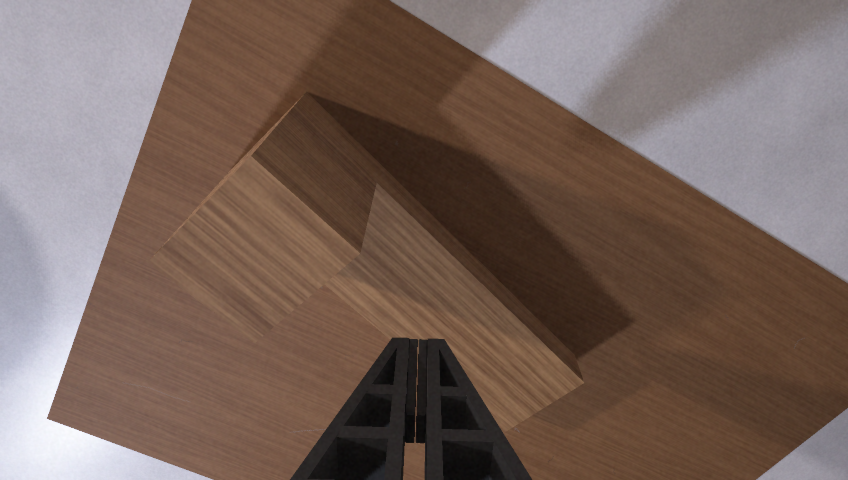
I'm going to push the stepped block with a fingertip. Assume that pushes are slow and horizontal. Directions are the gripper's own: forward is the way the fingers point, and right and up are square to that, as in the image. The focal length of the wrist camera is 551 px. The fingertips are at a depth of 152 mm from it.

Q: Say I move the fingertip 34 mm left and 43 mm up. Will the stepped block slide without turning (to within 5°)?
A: Yes.
